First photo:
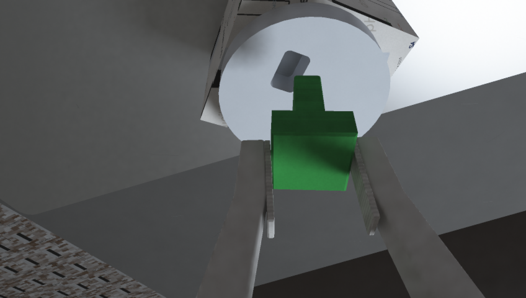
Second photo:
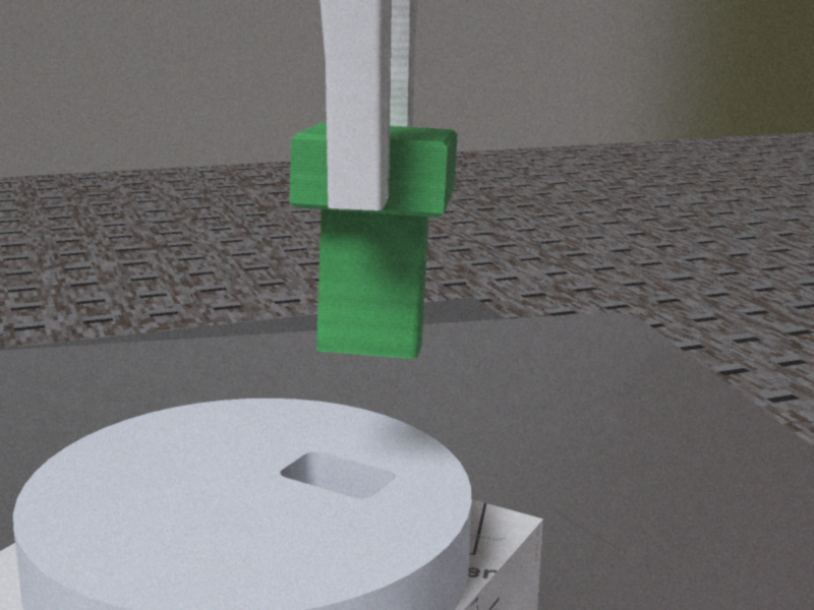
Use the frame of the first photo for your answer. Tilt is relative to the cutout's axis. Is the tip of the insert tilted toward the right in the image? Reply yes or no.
yes

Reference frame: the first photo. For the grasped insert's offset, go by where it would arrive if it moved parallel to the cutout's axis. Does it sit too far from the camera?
No.

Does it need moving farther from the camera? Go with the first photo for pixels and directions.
Yes.

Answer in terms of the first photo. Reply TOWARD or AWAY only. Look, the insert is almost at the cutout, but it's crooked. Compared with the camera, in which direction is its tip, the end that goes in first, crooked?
AWAY

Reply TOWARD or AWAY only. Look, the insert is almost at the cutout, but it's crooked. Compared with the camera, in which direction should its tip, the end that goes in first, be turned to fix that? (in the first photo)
TOWARD

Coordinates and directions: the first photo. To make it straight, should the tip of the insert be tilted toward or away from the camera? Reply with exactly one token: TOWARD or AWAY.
TOWARD

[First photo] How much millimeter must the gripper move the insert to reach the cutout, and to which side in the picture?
5.9 mm to the left

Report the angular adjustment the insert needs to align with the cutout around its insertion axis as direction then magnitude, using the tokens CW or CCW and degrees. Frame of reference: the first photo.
CW 23
